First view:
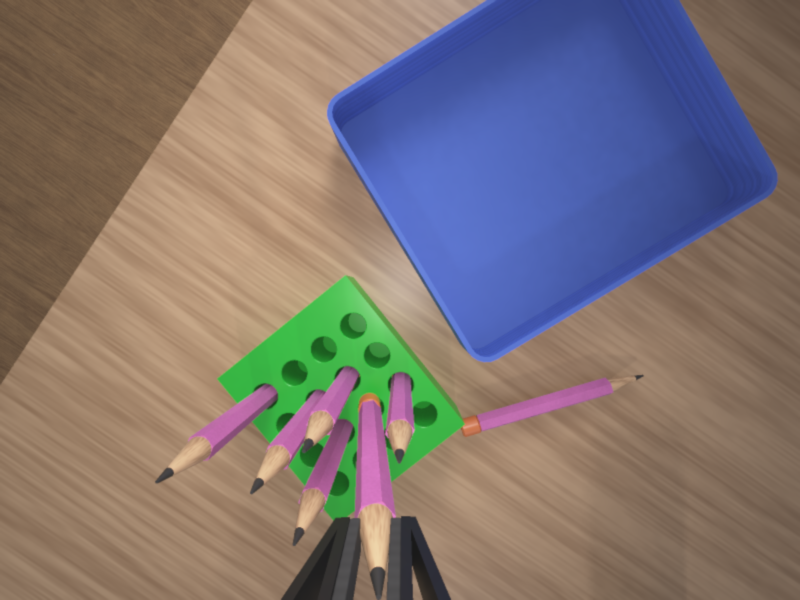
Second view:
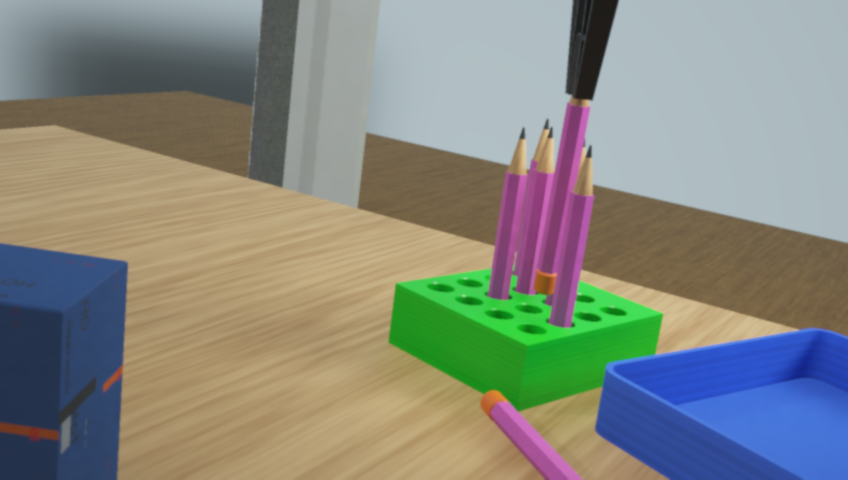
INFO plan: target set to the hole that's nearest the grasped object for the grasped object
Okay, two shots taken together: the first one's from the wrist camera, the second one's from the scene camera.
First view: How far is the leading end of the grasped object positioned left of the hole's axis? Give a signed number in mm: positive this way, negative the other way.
1.6

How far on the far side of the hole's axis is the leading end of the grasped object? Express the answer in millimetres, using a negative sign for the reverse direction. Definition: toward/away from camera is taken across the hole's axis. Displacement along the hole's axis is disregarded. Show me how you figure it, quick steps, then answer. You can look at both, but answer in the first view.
The first view: leading end at [369, 402], hole at [371, 408]
The second view: leading end at [543, 291], hole at [528, 308]
Let g be the gap along the axis, d the offset away from the first view's camera, and s the offset to the right in the first view
s ≈ -1.6 mm
In the first view it looks -2.3 mm out along the axis: 0.33 g + 0.94 d + 0.01 s = -2.3
In the second view it looks 8.3 mm out along the axis: 0.95 g + 0.02 d - 0.31 s = 8.3
Solving: g = 8.3 mm, d = -5.4 mm
=> -5.4

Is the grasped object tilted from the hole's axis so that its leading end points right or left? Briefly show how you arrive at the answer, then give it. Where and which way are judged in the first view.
Leading end at [369, 402]
50 mm back along its center line: [371, 452]
If it were straight, that would be at [354, 452]
The difference has a component of 16.4 px right
At about 3.11 px/mm, that's 16.4 / 3.11 = 5.3 mm
Its back end leans asin(5.3 / 50) = 6° that way, so its leading end points left
=> Left

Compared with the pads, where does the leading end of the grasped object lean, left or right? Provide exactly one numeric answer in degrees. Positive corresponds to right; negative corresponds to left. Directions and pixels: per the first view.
-6
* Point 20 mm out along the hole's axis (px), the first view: [367, 424]
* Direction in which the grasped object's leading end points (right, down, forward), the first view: [-0.10, -0.04, 0.99]
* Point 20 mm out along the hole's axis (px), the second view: [535, 264]
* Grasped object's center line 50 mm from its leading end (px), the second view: [564, 183]
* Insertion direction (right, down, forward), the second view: [-0.12, 0.96, 0.26]
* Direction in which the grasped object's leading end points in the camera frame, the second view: [-0.13, 0.92, 0.36]
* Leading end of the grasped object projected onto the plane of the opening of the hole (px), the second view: [540, 309]
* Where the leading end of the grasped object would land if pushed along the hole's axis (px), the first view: [370, 397]

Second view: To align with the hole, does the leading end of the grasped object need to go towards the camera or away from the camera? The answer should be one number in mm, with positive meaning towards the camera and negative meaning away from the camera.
1.3
